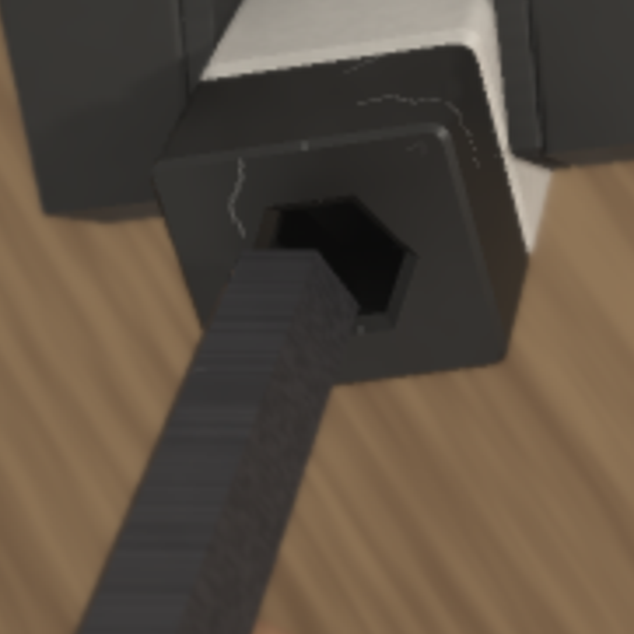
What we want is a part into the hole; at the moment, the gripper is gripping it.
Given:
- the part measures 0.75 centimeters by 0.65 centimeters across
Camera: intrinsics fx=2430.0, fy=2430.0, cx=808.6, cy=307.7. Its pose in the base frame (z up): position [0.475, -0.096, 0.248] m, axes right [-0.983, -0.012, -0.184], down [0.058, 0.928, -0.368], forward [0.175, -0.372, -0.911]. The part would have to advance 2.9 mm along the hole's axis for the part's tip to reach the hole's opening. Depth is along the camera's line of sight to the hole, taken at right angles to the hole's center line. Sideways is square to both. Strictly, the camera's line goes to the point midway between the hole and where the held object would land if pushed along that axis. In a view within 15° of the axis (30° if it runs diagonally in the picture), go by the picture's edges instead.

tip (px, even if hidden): (288, 300)
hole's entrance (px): (330, 269)
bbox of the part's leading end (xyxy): [228, 253, 347, 346]
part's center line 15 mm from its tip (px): (225, 466)
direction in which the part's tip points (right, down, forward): [0.01, -0.51, 0.86]
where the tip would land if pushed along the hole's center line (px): (299, 272)
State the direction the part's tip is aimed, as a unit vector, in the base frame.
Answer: [0.11, -0.80, -0.59]
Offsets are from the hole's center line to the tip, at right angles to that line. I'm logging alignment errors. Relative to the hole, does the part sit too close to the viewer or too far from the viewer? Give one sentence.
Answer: It sits too far from the viewer.
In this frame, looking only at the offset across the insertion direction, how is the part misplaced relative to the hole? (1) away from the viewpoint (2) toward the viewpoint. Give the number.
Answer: 1
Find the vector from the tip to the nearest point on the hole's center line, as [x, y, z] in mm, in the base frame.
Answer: [-1.7, -0.1, -0.1]
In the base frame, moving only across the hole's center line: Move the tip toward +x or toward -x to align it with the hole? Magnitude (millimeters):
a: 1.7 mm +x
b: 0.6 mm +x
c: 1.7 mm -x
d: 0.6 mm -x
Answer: c
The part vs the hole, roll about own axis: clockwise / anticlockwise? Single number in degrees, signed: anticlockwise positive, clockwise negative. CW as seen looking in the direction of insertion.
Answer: -10
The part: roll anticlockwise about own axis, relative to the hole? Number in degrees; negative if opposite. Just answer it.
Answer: -10
